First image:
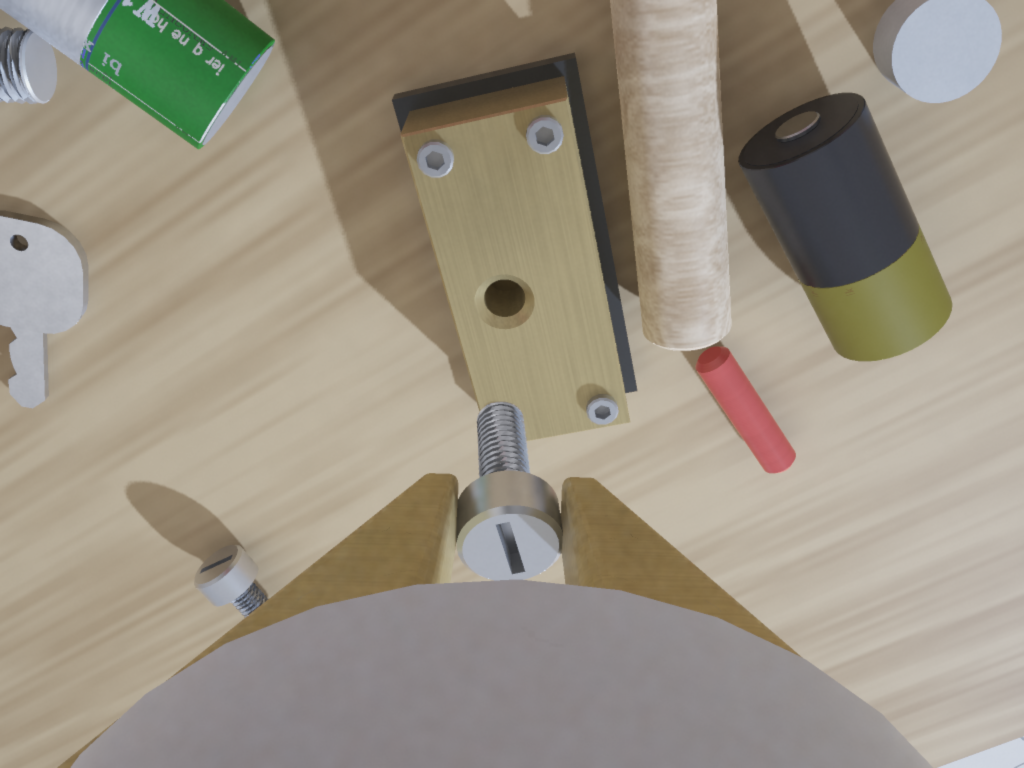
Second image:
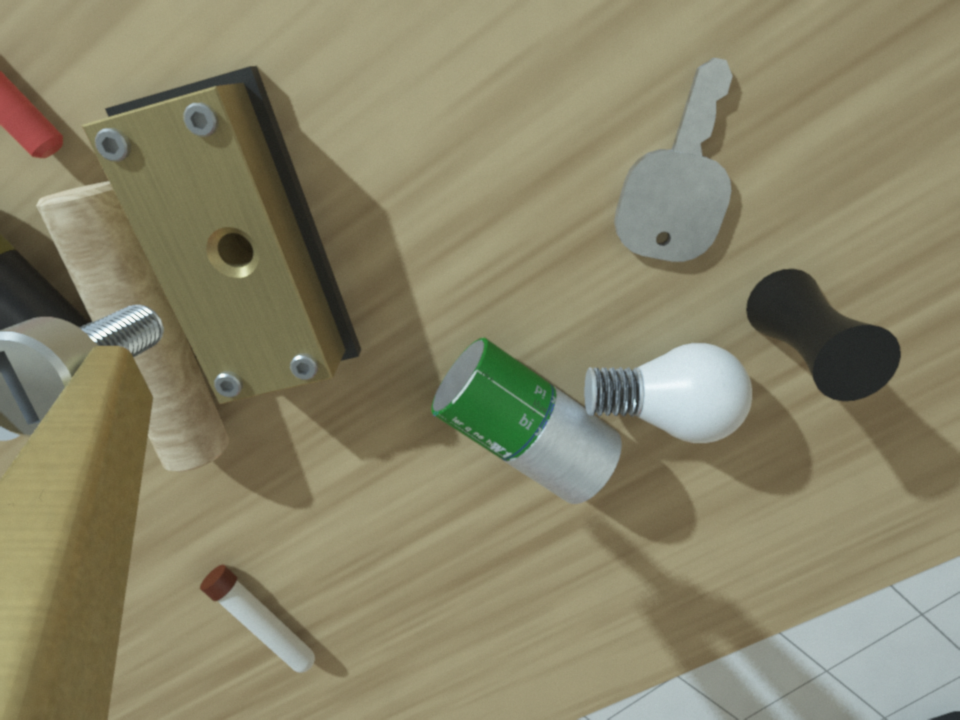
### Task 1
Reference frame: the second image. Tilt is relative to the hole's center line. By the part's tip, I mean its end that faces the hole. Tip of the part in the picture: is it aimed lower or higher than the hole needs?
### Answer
lower
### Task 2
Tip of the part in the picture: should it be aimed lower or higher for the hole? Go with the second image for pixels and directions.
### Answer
higher
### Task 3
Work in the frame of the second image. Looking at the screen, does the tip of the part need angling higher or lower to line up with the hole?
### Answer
Higher
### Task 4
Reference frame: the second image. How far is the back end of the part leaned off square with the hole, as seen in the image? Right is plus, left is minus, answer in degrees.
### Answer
-4.3°
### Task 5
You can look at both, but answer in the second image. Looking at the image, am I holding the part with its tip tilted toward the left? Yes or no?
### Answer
No
